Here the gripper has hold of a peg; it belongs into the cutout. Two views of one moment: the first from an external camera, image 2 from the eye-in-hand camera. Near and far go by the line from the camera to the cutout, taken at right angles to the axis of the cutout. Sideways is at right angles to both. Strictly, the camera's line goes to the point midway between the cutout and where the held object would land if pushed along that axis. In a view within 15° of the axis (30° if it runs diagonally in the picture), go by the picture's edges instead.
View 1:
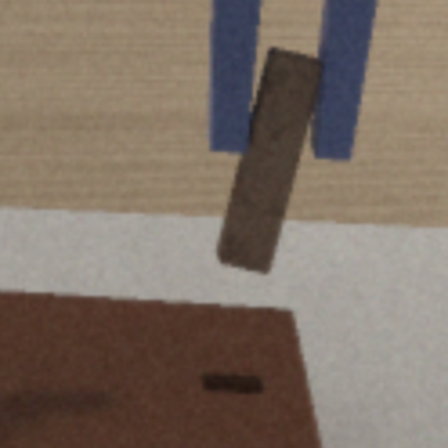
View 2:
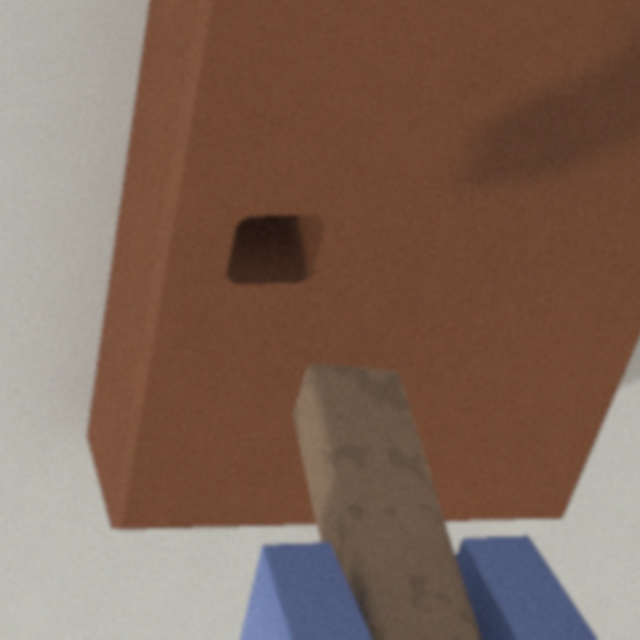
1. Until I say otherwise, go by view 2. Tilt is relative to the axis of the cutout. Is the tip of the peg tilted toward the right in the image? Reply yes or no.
yes
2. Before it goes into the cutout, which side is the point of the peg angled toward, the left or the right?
It's angled toward the right.
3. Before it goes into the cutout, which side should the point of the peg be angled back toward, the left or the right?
It should be angled back toward the left.
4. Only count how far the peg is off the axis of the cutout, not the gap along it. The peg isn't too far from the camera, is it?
Yes, it is.
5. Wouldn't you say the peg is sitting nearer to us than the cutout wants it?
No
